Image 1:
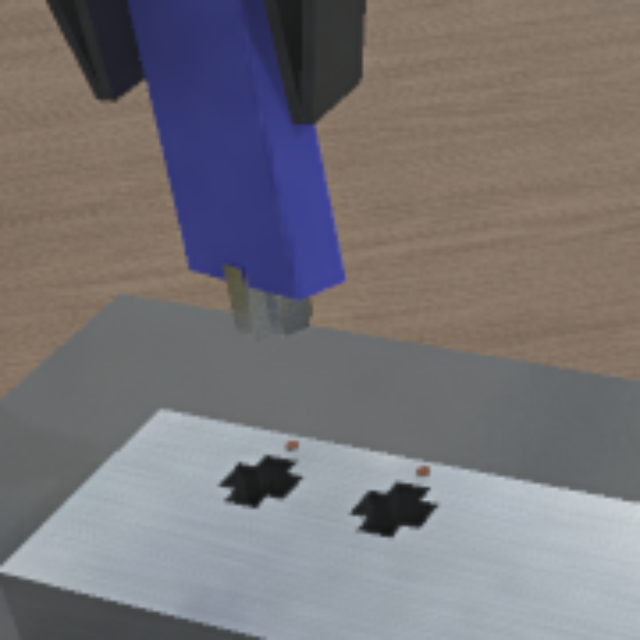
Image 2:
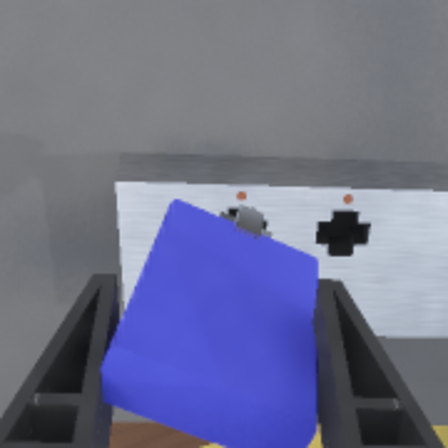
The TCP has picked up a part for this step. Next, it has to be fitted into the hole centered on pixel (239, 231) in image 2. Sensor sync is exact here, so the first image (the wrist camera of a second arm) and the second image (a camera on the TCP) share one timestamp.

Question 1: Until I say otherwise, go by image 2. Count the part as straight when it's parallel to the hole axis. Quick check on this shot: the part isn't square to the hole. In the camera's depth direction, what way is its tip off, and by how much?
Away from the camera, 10°
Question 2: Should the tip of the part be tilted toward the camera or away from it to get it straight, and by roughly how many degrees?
Toward the camera, 10°
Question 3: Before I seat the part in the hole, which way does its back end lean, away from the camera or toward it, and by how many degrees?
Toward the camera, by 10 degrees.
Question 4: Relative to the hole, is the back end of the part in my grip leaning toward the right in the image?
No
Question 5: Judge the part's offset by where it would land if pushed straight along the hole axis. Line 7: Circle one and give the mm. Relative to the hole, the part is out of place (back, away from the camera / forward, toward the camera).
Forward, toward the camera, 12 mm
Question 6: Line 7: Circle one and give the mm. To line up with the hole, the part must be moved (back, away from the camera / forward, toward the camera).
Back, away from the camera, 12 mm
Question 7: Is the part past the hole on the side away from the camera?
No
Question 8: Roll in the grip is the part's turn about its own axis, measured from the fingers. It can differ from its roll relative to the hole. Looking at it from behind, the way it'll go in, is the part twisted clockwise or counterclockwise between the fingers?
clockwise
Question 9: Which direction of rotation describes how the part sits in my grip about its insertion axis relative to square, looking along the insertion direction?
Clockwise
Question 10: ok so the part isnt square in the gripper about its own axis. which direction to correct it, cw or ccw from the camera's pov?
ccw
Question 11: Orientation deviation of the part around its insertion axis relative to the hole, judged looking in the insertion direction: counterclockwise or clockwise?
clockwise
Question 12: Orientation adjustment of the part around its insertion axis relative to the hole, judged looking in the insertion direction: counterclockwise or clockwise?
counterclockwise
